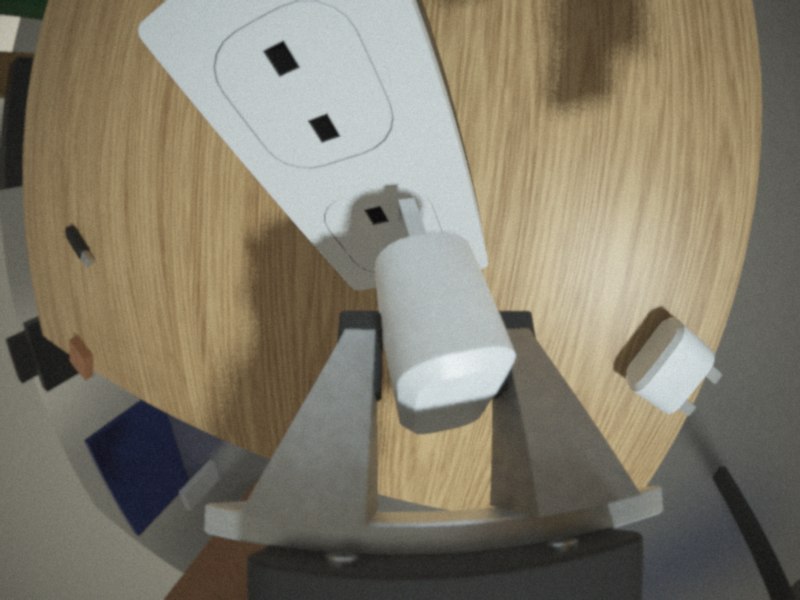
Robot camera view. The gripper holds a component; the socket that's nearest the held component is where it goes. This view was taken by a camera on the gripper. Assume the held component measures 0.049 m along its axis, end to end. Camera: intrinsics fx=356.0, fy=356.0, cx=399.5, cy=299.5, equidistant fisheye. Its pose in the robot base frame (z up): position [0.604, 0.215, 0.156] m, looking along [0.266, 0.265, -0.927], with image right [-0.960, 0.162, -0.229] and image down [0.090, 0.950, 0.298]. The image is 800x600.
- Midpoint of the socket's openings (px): (388, 236)
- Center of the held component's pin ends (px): (405, 238)
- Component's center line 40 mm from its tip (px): (442, 368)
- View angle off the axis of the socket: 51 degrees
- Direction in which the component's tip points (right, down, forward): [-0.19, -0.79, 0.58]
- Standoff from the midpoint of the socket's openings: 15.2 mm
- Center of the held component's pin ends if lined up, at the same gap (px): (387, 273)
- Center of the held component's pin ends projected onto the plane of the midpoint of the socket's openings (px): (405, 199)
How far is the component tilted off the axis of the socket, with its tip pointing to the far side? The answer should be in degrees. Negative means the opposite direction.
8
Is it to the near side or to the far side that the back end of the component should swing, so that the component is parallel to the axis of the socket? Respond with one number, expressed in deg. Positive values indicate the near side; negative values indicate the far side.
-8
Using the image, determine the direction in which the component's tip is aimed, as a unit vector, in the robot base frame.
[0.26, -0.63, -0.73]
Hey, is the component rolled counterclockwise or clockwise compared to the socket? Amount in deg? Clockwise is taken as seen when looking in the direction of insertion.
Clockwise, 19 degrees
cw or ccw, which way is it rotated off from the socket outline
cw
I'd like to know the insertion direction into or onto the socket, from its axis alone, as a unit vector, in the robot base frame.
[0.05, -0.71, -0.71]
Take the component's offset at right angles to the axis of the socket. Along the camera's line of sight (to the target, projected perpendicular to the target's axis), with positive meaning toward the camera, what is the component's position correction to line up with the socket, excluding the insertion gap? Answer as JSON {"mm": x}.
{"mm": -17.9}
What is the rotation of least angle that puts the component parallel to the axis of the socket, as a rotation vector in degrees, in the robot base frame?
[-4, 9, -9]
